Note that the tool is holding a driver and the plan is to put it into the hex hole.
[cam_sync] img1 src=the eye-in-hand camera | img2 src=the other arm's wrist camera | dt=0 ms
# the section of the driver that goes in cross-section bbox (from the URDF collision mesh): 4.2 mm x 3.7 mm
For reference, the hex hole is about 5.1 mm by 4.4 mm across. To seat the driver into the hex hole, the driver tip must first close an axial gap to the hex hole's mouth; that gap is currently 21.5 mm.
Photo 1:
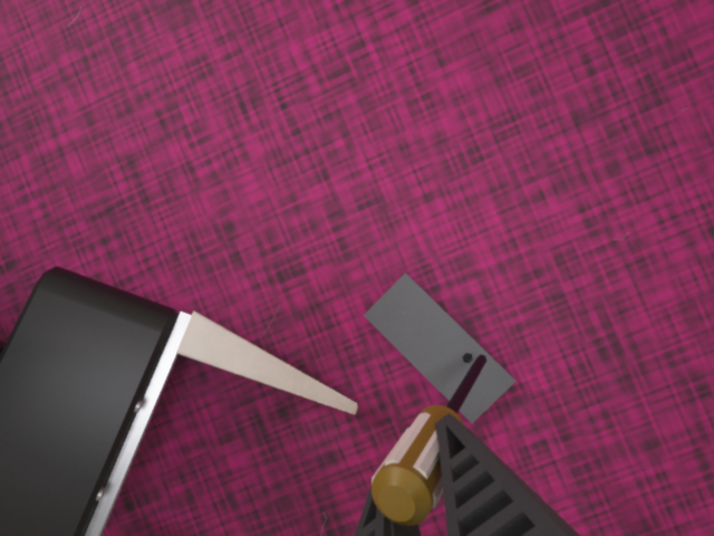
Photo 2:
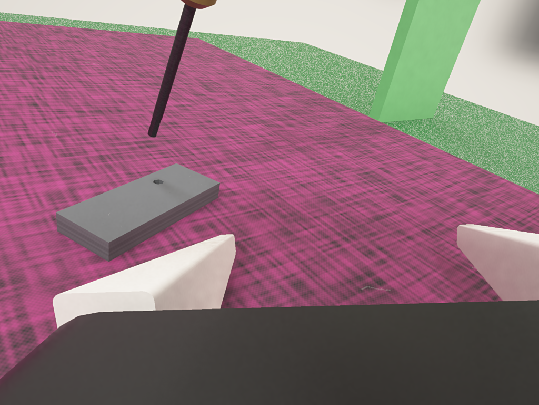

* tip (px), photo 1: (482, 358)
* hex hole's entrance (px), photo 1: (467, 358)
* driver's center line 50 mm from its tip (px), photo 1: (451, 409)
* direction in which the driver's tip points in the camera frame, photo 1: [0.41, -0.18, 0.90]
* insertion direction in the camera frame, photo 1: [0.11, -0.01, 0.99]
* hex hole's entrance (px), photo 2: (158, 181)
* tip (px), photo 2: (152, 134)
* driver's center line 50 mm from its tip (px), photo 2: (183, 31)
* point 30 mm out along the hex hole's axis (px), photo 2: (162, 120)
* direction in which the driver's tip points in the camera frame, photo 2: [-0.42, 0.63, 0.65]
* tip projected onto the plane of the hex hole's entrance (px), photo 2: (149, 177)
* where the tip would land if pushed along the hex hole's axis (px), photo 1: (475, 350)
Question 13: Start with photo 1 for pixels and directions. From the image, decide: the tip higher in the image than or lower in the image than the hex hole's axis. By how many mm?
higher, 3.7 mm
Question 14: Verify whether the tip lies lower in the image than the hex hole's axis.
no
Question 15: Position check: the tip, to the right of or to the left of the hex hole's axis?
right
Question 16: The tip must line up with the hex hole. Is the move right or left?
left
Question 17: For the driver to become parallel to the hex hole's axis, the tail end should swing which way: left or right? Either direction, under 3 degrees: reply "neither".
right
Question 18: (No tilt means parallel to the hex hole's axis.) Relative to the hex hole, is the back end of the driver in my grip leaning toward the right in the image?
No
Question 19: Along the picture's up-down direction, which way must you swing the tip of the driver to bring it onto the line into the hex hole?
Downward
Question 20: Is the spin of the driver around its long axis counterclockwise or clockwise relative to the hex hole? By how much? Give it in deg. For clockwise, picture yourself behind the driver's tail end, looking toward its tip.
Unclear from this view: somewhere between 19 degrees clockwise and 9 degrees counterclockwise. A closer look or another angle would help.
